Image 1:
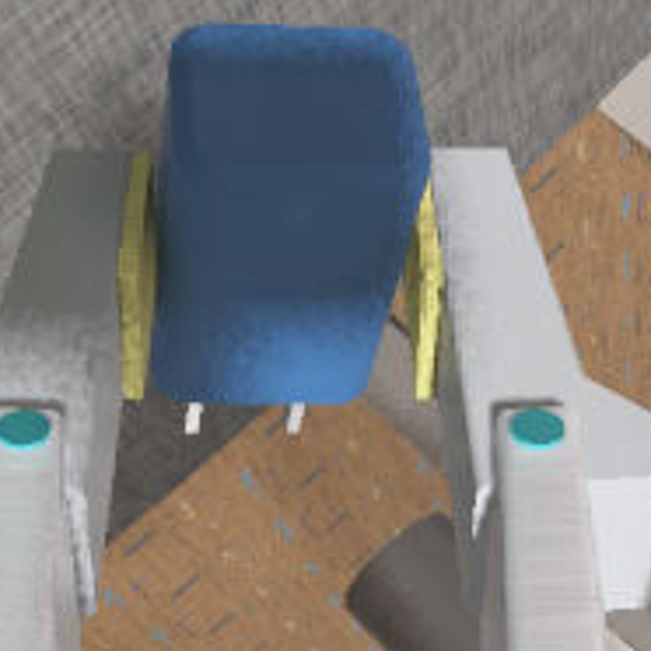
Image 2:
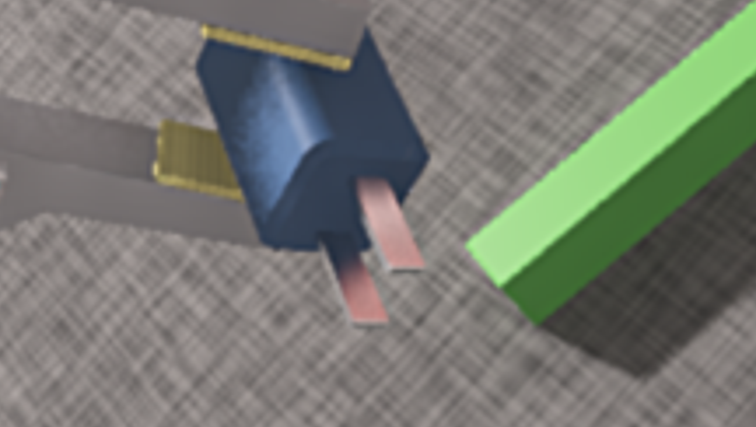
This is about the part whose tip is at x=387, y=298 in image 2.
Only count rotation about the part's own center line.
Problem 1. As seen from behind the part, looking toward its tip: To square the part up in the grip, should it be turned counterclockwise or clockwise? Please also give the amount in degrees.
clockwise, 4°

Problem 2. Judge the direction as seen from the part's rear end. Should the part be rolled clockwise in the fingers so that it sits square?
yes

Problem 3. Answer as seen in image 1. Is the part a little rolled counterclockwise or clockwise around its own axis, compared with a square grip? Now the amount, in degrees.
counterclockwise, 4°
